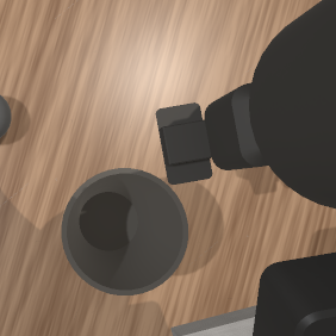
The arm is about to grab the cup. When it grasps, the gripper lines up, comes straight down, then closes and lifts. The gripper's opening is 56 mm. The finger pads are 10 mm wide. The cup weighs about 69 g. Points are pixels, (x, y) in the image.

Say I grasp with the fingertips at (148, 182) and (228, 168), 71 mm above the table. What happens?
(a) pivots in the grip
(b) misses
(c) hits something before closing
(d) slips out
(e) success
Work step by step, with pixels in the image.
Way in: a finger hits the cup at (154, 183).
Answer: c
